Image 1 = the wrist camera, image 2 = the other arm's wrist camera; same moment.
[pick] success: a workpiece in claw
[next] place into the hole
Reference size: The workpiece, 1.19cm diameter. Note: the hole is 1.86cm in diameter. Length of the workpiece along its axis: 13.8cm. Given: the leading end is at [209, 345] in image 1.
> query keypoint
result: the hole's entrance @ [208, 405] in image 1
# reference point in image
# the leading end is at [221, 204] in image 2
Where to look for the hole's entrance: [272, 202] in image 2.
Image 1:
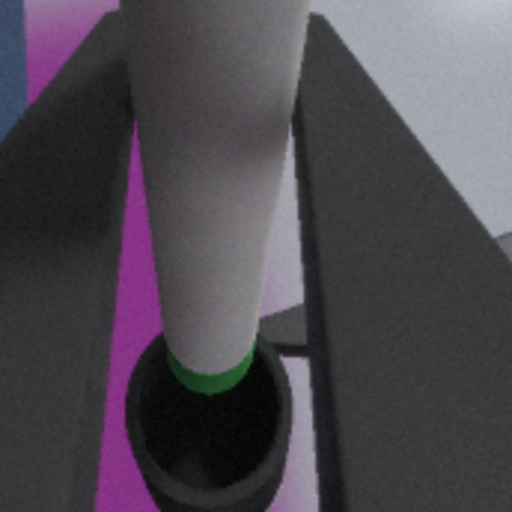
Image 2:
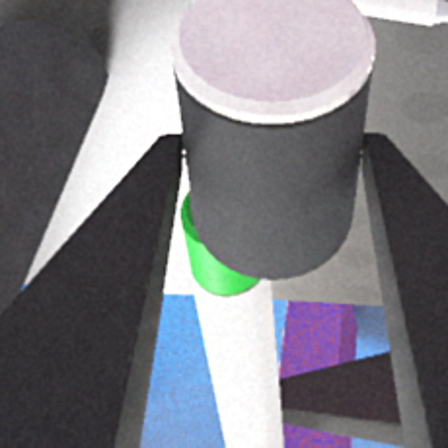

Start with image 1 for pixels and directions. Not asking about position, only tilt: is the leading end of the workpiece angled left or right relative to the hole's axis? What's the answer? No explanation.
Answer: Left

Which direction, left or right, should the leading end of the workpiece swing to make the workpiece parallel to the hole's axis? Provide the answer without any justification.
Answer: Right

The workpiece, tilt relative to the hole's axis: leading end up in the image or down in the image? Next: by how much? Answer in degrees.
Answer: 2° up

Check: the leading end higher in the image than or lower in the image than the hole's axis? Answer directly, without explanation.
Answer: Higher

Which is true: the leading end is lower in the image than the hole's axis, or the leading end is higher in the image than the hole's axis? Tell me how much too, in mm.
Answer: 7 mm higher

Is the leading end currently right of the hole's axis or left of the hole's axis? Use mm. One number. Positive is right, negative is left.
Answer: 0
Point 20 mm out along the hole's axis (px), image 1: [204, 367]
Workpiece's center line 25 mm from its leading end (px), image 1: [210, 298]
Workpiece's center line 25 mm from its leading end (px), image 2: [234, 298]
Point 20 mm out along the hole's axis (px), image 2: [272, 276]
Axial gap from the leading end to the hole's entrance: 0 mm
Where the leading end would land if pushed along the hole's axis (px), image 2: [221, 202]
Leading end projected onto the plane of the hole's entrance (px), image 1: [209, 346]

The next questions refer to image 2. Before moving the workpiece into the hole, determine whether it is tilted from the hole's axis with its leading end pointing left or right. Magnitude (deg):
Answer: 2° left

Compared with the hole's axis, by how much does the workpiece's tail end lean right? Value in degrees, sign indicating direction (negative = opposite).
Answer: +2
